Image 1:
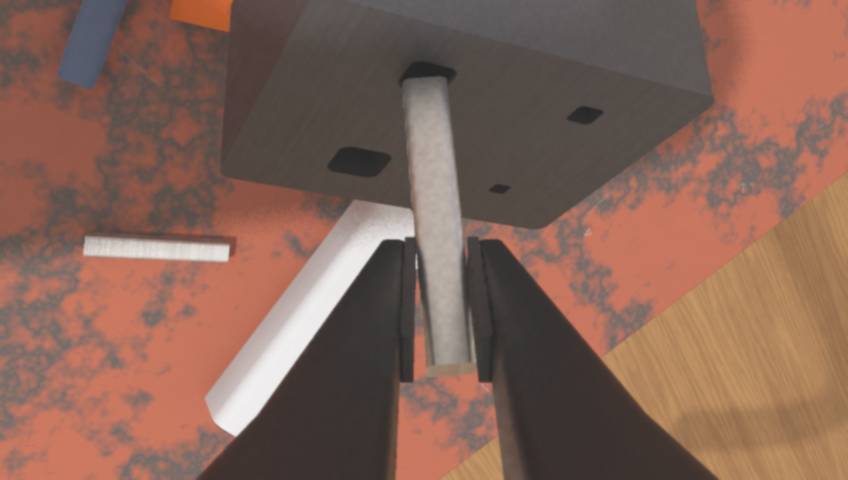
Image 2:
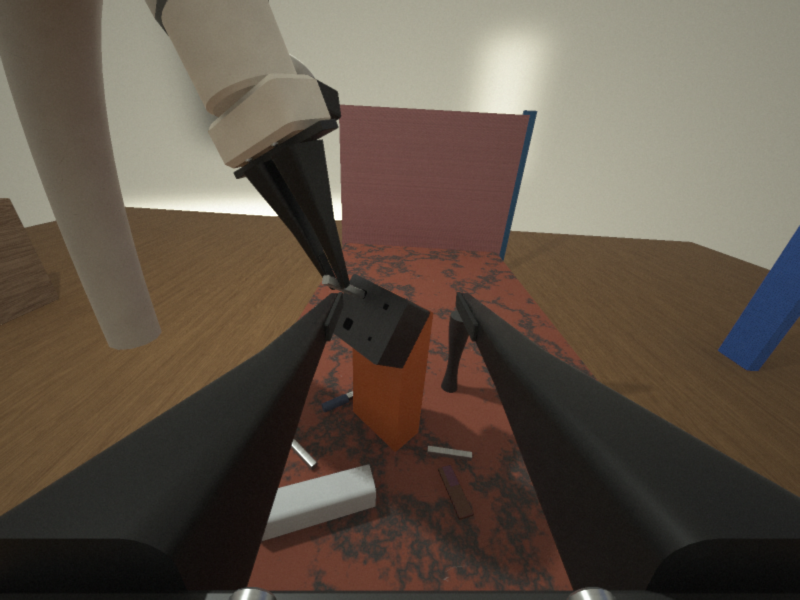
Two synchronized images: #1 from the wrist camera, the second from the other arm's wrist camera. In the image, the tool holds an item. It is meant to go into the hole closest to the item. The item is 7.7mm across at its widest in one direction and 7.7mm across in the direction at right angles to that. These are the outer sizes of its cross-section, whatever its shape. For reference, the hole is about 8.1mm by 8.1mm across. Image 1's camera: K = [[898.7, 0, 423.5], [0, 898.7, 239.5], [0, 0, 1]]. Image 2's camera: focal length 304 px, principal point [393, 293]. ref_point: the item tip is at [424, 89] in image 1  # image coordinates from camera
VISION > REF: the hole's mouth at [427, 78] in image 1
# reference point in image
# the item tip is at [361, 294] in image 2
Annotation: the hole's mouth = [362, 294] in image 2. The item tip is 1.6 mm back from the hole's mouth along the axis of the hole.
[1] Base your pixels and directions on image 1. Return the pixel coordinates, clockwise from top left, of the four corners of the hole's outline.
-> [415, 60], [458, 71], [437, 94], [396, 85]

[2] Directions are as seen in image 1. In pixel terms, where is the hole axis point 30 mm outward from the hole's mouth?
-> [433, 236]

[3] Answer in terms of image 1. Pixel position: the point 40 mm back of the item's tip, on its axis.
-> [445, 308]

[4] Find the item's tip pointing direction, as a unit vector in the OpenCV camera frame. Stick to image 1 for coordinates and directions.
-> [-0.08, -0.92, 0.37]

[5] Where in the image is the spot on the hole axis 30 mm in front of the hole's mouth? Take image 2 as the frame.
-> [341, 284]

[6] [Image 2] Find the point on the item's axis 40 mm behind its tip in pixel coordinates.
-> [333, 283]

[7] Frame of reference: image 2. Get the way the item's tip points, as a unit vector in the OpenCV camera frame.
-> [0.52, 0.26, 0.82]

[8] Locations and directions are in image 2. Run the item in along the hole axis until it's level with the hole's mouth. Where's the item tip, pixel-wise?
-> [362, 295]

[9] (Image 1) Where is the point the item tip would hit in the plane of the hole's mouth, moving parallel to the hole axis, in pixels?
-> [424, 81]

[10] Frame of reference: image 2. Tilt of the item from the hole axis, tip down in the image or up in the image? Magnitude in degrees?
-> up, 0.4°

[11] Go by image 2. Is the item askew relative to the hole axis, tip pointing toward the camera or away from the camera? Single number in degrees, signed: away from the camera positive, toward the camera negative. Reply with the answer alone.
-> 3.3

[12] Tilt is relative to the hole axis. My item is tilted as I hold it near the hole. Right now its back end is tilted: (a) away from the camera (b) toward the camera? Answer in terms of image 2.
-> b

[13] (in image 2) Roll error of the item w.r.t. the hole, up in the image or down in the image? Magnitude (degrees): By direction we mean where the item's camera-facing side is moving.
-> up, 24.9°

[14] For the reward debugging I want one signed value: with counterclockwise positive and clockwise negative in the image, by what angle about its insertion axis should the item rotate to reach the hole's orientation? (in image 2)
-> -24.9°

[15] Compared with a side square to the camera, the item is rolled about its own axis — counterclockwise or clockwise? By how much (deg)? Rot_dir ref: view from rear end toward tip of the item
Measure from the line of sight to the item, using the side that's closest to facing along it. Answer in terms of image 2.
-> Hard to tell from this view: probably between 13.0° counterclockwise and 54.0° counterclockwise. I'd look again from closer, or from another side.

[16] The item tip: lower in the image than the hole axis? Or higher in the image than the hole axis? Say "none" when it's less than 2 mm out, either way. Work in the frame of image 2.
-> none

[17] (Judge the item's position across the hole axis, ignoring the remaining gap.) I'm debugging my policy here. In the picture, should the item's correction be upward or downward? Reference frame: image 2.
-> Upward

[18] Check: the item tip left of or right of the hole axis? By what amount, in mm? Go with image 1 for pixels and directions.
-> left, 0.5 mm
